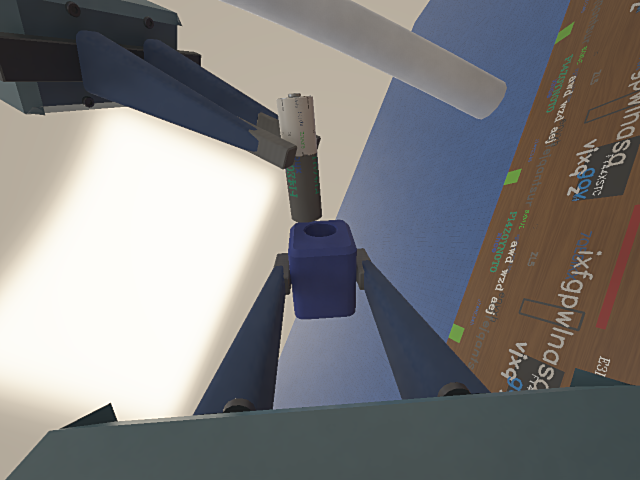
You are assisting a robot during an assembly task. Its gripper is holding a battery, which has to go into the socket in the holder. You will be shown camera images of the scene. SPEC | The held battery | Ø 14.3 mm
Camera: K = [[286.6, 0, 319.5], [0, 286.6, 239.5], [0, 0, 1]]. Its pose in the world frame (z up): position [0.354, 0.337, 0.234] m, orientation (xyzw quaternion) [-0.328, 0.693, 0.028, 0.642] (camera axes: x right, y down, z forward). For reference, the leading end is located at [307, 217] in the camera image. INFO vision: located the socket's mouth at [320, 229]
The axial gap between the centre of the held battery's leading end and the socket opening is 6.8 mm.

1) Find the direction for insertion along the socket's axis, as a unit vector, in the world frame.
[-0.03, 0.89, -0.46]
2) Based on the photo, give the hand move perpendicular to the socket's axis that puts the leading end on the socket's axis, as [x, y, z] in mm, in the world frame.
[0.9, -2.7, -5.4]
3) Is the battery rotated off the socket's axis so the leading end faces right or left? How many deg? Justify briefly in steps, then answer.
Leading end at [307, 217]
50 mm back along its center line: [294, 97]
If it were straight, that would be at [298, 96]
The difference has a component of 4.3 px left
At about 2.6 px/mm, that's 4.3 / 2.6 = 1.7 mm
Its back end leans asin(1.7 / 50) = 2° that way, so its leading end points right
Final answer: right, 2°
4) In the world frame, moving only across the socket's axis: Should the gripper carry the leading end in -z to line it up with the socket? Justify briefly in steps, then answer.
Move right ≈ 6.1 mm, along [0.08, -0.45, -0.89]
Move away from the camera ≈ 0.4 mm, along [1.00, 0.07, 0.06]
z: 6.1 × -0.89 + 0.4 × 0.06 = -5.4 mm
Final answer: yes
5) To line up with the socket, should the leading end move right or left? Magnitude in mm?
right, 6.1 mm
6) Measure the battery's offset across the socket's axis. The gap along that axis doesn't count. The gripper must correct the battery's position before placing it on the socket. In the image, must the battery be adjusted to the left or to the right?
To the right
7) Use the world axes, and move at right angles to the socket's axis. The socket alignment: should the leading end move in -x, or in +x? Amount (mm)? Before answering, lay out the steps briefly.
Move right ≈ 6.1 mm, along [0.08, -0.45, -0.89]
Move away from the camera ≈ 0.4 mm, along [1.00, 0.07, 0.06]
x: 6.1 × 0.08 + 0.4 × 1.0 = 0.9 mm
Final answer: +x, 0.9 mm
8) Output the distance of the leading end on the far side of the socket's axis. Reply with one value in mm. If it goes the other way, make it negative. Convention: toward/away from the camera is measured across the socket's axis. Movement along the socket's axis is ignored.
-0.4
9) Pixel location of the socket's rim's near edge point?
[321, 236]
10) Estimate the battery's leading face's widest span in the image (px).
31 px
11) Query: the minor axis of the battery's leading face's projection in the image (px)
11 px
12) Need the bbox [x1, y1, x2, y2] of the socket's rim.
[304, 222, 336, 236]
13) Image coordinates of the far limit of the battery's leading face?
[307, 211]
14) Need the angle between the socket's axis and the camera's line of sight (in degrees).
65°
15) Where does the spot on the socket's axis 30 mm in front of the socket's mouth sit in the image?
[317, 165]
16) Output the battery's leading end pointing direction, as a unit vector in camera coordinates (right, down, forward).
[0.08, 0.89, 0.45]
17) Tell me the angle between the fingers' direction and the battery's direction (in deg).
66°
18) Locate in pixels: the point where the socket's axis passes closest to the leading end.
[320, 216]
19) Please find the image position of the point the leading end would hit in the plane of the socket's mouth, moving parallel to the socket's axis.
[307, 230]
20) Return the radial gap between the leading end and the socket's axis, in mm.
6.1 mm
